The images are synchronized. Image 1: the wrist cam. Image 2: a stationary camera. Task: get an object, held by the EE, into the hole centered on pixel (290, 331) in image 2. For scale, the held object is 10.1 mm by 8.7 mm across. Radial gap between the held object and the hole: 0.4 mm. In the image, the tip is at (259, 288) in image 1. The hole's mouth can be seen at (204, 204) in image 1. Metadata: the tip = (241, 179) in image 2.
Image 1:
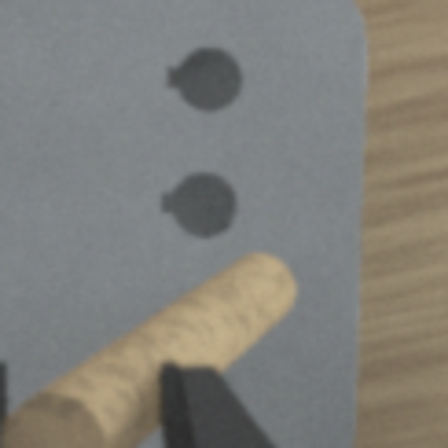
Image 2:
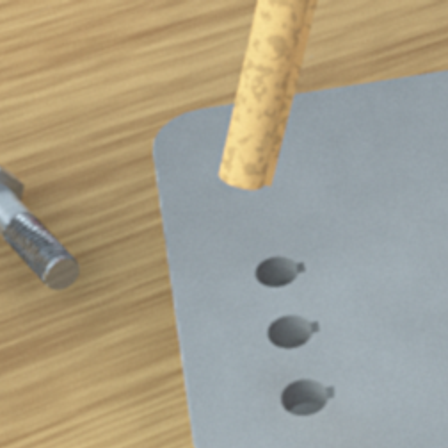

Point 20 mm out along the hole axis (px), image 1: (220, 191)
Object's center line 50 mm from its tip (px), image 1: (114, 400)
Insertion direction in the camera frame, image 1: [-0.02, 0.09, 1.00]
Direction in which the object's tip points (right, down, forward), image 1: [0.37, -0.14, 0.92]
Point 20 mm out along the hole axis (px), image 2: (278, 261)
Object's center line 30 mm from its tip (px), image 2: (277, 27)
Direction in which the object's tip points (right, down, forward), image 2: [-0.30, 0.81, 0.50]
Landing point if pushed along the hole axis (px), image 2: (261, 292)
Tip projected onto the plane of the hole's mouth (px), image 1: (229, 295)

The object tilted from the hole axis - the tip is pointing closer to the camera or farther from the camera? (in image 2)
Closer

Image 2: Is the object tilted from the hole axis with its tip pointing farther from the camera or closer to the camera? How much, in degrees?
Closer, 16°

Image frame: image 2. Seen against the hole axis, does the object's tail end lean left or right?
Right

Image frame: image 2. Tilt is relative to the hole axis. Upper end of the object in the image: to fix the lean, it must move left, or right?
left

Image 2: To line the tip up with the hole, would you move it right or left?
Right

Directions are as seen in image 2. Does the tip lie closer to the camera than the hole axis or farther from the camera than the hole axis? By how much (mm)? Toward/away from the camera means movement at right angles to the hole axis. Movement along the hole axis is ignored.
Farther, 13 mm
